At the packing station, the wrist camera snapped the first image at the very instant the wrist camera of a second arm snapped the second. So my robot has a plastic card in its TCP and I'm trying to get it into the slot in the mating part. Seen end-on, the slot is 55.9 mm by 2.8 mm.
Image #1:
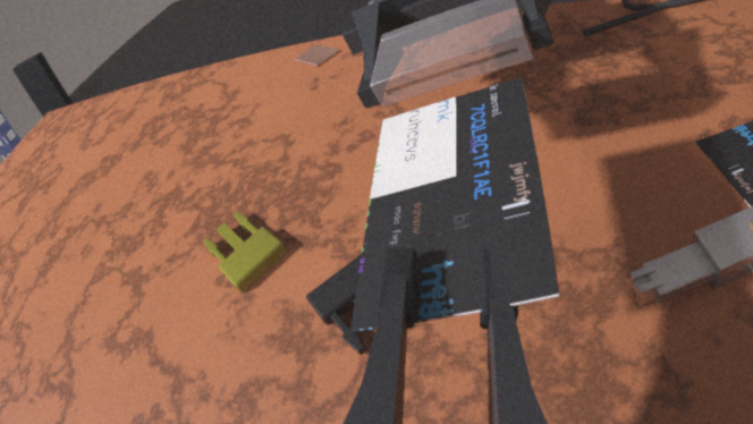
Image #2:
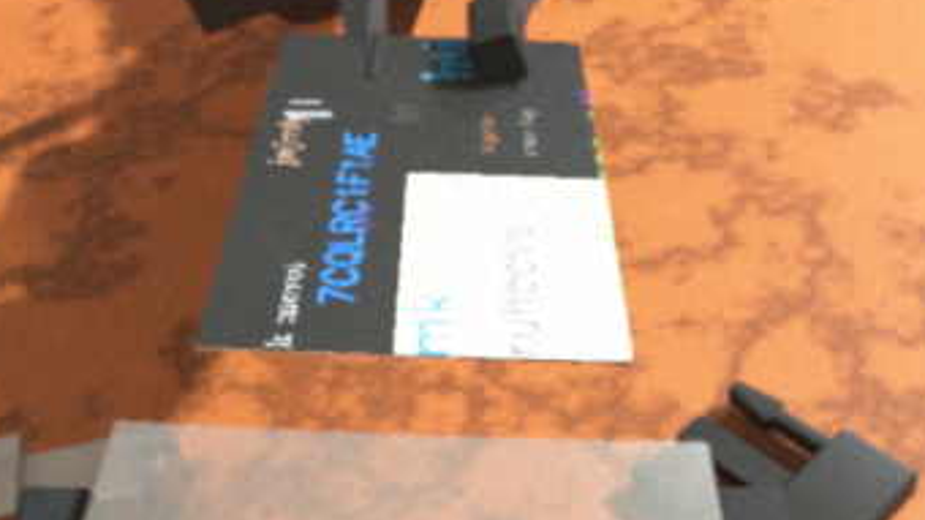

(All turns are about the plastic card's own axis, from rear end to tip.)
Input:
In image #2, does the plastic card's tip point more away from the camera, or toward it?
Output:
Toward
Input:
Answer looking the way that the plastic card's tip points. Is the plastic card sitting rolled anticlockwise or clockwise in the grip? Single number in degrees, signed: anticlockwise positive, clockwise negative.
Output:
22
